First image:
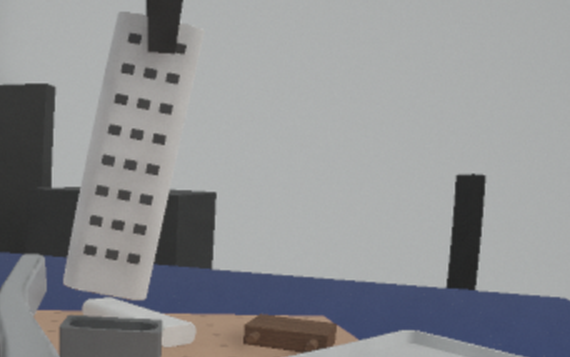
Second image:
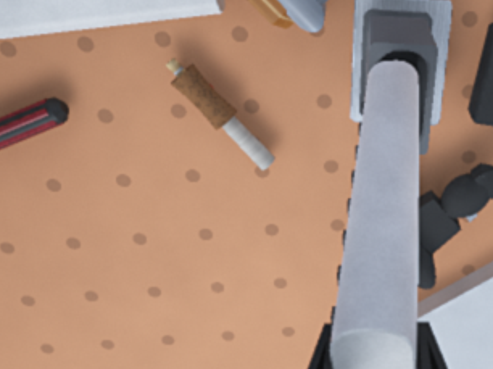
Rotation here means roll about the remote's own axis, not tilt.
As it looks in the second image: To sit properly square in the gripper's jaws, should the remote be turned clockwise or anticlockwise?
clockwise
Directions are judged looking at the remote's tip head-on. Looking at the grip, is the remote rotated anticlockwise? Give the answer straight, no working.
no
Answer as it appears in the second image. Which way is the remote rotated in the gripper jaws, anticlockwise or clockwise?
anticlockwise
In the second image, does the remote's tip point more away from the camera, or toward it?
away
